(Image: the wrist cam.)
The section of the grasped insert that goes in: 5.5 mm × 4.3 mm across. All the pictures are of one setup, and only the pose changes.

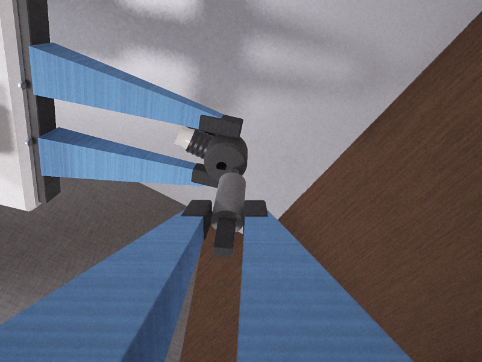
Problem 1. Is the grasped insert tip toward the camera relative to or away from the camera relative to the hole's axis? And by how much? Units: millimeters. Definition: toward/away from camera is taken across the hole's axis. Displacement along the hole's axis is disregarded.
away, 1.5 mm
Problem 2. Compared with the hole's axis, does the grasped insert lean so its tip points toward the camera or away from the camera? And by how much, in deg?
away, 1°
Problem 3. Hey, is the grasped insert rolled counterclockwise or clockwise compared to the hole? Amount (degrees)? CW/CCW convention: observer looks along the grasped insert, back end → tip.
counterclockwise, 5°
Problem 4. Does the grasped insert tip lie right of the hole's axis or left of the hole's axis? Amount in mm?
right, 7.4 mm
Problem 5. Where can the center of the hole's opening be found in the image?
[221, 166]
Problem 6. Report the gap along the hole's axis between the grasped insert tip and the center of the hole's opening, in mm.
1.5 mm

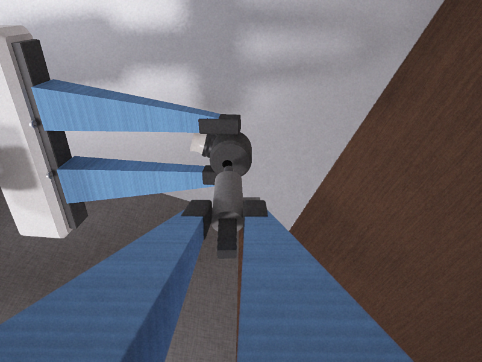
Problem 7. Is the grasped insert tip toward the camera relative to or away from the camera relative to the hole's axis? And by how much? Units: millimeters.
toward, 0.2 mm
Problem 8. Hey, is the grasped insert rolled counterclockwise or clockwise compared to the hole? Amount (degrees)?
0°
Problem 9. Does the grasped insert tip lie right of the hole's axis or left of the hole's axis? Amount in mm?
right, 1.2 mm
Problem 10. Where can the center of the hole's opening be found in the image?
[227, 164]
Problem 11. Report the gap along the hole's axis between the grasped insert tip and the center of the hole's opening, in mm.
6.6 mm
